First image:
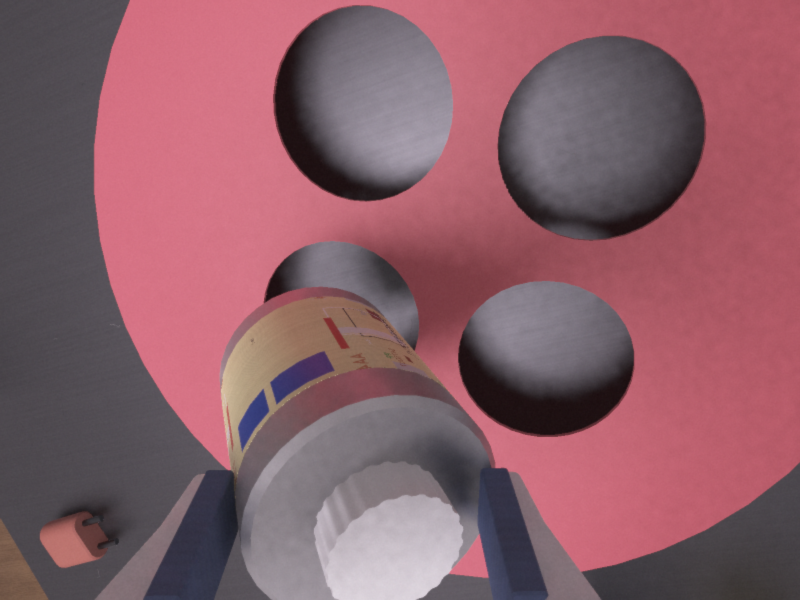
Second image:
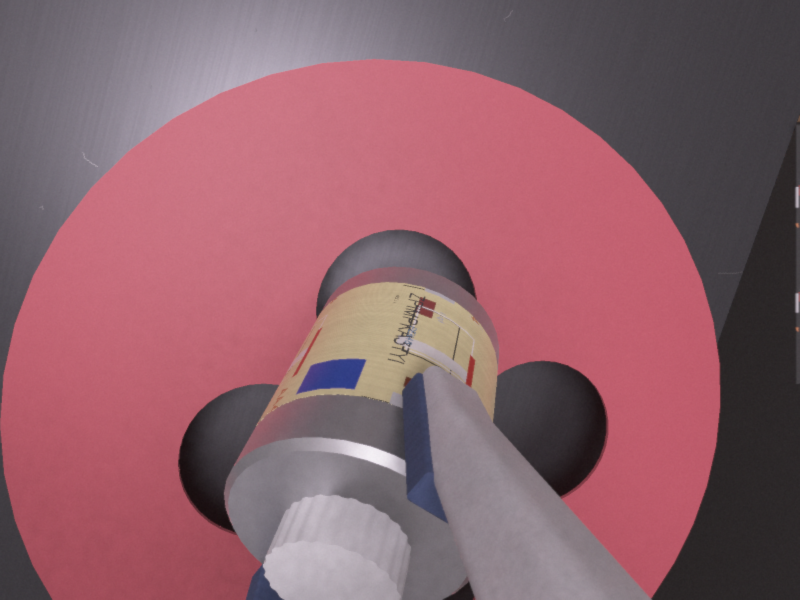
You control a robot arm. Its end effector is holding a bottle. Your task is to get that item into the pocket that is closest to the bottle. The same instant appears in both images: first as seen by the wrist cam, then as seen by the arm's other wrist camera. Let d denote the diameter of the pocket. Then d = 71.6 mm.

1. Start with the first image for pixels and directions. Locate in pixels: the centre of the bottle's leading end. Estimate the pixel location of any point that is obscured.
[312, 369]

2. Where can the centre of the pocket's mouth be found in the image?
[339, 320]

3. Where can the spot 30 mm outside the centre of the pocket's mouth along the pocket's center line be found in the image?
[315, 348]

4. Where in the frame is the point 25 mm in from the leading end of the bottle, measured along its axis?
[328, 403]

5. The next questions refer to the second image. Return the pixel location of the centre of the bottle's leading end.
[408, 342]

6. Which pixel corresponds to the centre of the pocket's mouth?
[398, 311]

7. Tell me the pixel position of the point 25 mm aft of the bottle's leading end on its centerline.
[393, 389]

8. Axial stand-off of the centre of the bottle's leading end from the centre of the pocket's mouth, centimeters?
4.70 cm

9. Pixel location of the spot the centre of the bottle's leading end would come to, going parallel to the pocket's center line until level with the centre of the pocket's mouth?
[391, 319]

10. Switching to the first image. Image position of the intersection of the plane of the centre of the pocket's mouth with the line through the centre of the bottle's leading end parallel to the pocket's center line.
[349, 322]

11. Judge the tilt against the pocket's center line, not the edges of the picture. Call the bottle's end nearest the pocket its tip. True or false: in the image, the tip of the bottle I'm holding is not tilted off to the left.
False

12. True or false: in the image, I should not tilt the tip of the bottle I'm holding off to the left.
True

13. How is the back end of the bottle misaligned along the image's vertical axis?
Tilted down

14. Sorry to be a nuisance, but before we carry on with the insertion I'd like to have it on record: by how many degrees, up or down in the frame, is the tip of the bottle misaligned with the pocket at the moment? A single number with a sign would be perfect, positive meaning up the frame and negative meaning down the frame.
+2°

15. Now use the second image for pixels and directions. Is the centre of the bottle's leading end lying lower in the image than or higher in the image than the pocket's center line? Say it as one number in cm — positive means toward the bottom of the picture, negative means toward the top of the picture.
0.37

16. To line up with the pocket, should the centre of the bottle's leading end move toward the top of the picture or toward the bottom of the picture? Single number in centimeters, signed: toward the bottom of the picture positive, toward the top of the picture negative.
-0.37
